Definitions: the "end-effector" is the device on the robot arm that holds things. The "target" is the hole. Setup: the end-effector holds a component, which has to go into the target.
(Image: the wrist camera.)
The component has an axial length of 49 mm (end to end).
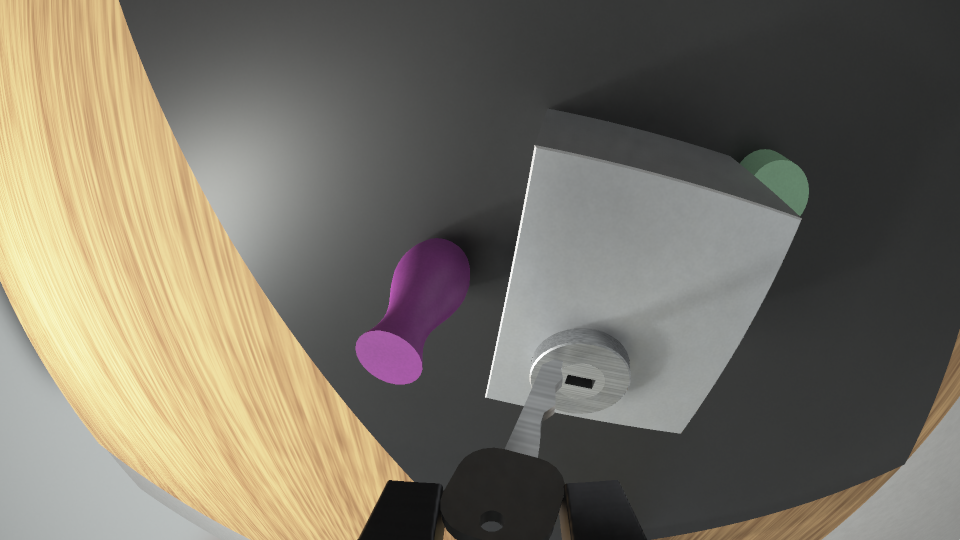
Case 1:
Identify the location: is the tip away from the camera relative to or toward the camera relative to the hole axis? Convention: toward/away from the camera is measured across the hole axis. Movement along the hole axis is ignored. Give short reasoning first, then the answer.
Tip at [558, 364], hole at [580, 381]
Gap along the axis ≈ 2.1 mm
Pushed straight in, it lands at [558, 358]
Its miss has a component of 22.7 px toward the camera
Scale that way ≈ 2.95 px/mm
Offset = 22.7 / 2.95 = 7.7 mm
Final answer: Toward
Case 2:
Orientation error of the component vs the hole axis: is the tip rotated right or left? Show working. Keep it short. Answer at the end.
Tip at [558, 364]
30 mm back along its center line: [520, 460]
If it were straight, that would be at [547, 472]
The difference has a component of 27.4 px left
At about 5.47 px/mm, that's 27.4 / 5.47 = 5.0 mm
Its tail end leans asin(5.0 / 30) = 10° that way, so its tip points right
Final answer: Right
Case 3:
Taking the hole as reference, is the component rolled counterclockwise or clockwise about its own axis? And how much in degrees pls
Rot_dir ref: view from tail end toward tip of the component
9° counterclockwise
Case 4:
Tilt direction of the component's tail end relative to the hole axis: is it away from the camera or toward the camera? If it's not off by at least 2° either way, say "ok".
Toward
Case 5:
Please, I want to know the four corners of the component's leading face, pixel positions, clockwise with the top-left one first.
[554, 359], [563, 360], [561, 369], [553, 367]
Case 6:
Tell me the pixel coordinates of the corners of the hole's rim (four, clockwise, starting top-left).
[567, 374], [595, 380], [591, 388], [564, 383]
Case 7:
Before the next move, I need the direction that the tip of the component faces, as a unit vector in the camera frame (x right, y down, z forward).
[0.37, -0.41, 0.83]
